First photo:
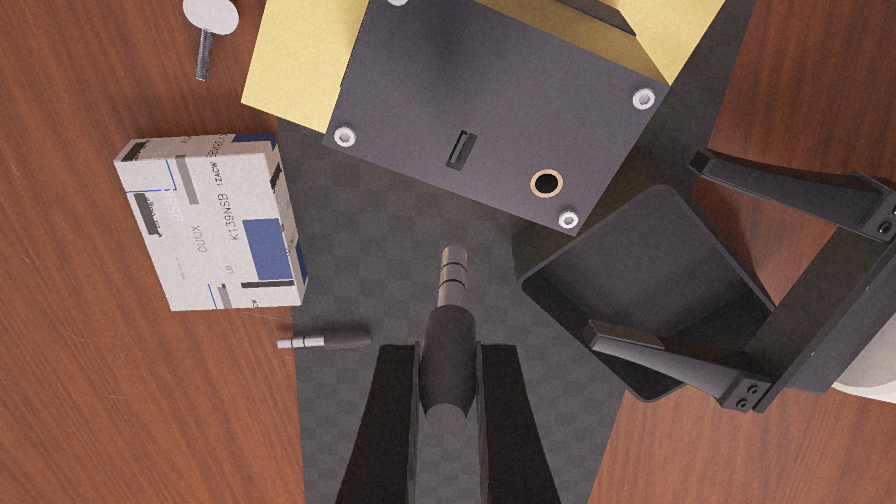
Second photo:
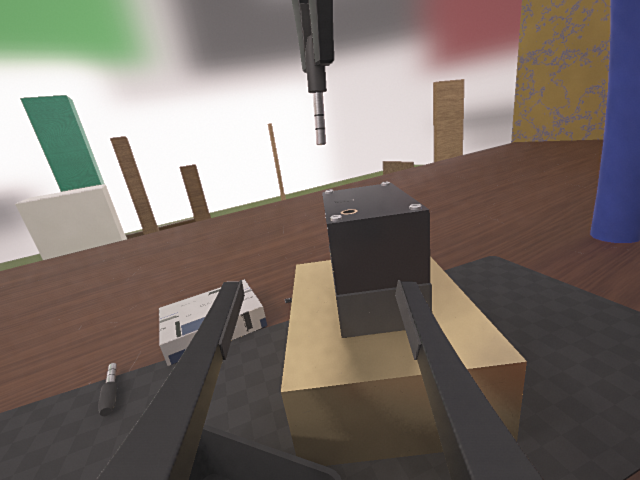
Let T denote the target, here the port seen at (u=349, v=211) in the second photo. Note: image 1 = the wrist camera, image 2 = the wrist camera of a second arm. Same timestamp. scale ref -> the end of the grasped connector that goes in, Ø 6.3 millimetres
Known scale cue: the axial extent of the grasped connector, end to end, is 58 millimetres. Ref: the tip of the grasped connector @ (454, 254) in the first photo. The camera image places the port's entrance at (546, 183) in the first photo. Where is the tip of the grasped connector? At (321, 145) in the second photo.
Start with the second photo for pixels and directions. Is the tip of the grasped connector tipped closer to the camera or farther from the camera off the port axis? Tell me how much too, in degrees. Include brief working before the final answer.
If it were straight, the grasped connector would be seen about 87° from end-on
It's seen about 91° from end-on
Its back end leans 91 - 87 = 4° farther from the camera, so its tip points closer to the camera
=> Closer, 4°
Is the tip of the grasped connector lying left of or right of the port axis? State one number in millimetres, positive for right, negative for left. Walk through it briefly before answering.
Tip at (321, 145), port at (349, 211)
Gap along the axis ≈ 36.9 mm
Pushed straight in, it lands at (328, 203)
Its miss has a component of 18.9 px left
Scale that way ≈ 1.63 px/mm
Offset = 18.9 / 1.63 = 11.6 mm
=> -11.6
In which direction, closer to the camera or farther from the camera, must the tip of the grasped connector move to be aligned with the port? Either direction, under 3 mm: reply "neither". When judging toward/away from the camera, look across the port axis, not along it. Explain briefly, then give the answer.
The second photo: tip at (321, 145), port at (349, 211)
The first photo: tip at (454, 254), port at (546, 183)
Let g be the gap along the axis, d the offset away from the second photo's camera, and s the offset to the right in the second photo
s ≈ -11.6 mm
In the second photo it looks 42.3 mm out along the axis: 0.96 g + 0.27 d + 0.01 s = 42.3
In the first photo it looks -26.5 mm across the axis (right is positive): -0.74 d + 0.67 s = -26.5
Solving: g = 37.1 mm, d = 25.3 mm
=> Closer
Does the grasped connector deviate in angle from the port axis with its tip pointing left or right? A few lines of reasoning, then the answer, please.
Tip at (321, 145)
30 mm back along its center line: (317, 91)
If it were straight, that would be at (314, 91)
The difference has a component of 3.2 px right
At about 1.72 px/mm, that's 3.2 / 1.72 = 1.9 mm
Its back end leans asin(1.9 / 30) = 4° that way, so its tip points left
=> Left
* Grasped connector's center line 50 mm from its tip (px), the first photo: (447, 388)
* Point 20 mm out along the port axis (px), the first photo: (555, 219)
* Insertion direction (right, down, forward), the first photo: [0.00, -0.58, 0.81]
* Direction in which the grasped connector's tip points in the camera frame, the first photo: [0.04, -0.51, 0.86]
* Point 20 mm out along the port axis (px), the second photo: (345, 176)
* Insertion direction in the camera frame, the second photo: [0.14, 0.93, 0.34]
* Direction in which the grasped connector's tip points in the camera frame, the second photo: [0.07, 0.96, 0.28]
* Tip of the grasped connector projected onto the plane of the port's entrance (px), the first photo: (453, 182)
